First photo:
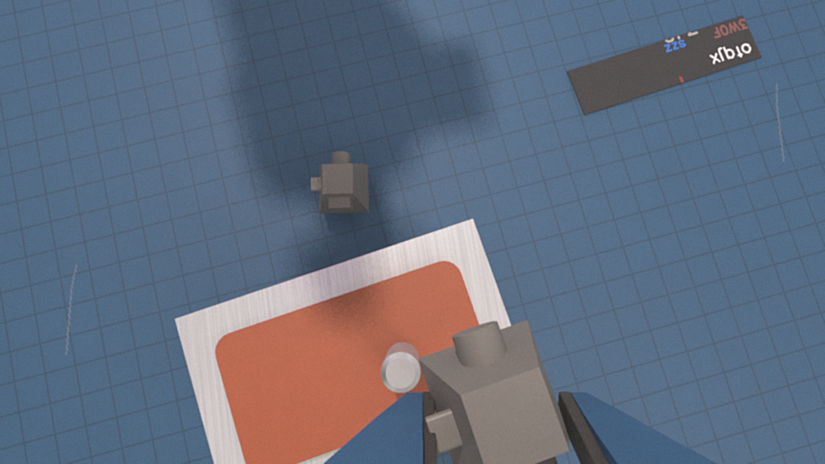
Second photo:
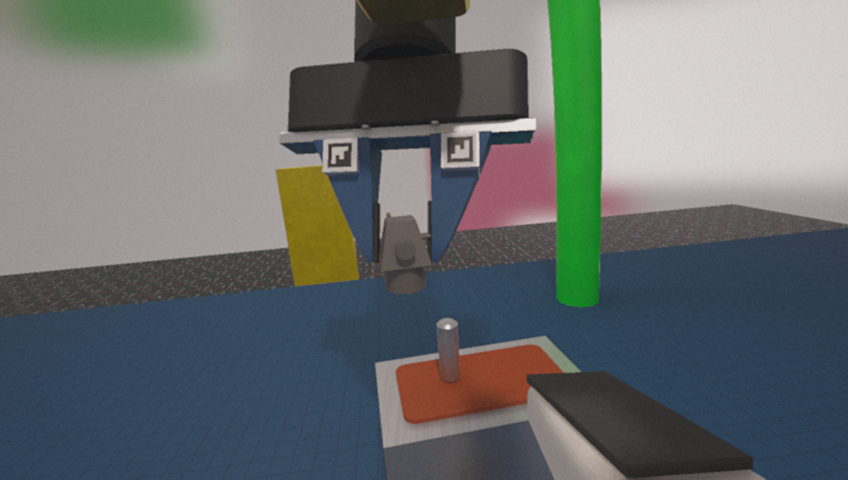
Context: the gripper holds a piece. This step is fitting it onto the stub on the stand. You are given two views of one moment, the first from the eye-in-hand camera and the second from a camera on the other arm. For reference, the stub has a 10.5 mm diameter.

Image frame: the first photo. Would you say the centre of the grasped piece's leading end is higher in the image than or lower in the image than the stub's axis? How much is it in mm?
0.1 mm higher
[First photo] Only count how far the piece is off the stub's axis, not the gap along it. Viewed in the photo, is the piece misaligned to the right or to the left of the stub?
Right
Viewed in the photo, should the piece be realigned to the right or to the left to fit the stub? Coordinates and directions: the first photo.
Left
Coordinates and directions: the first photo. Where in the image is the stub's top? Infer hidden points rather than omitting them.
(400, 373)
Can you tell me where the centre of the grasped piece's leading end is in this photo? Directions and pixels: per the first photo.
(483, 384)
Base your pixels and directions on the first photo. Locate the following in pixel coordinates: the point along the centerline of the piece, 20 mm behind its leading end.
(498, 403)
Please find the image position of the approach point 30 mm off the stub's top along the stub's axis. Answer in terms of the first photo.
(397, 395)
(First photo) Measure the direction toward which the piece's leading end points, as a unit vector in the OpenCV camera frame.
[-0.02, 0.14, 0.99]
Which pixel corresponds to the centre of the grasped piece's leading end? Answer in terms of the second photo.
(406, 286)
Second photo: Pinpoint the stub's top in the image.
(446, 321)
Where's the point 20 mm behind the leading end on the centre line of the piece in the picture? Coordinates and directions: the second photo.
(402, 248)
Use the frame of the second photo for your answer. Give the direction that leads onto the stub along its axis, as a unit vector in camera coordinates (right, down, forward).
[0.07, 0.97, 0.25]
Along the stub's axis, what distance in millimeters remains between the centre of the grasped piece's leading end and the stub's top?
18.7 mm
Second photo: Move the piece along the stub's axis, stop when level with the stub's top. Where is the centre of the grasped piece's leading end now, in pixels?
(409, 321)
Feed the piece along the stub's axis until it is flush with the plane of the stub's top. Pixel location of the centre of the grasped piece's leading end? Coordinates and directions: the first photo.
(473, 372)
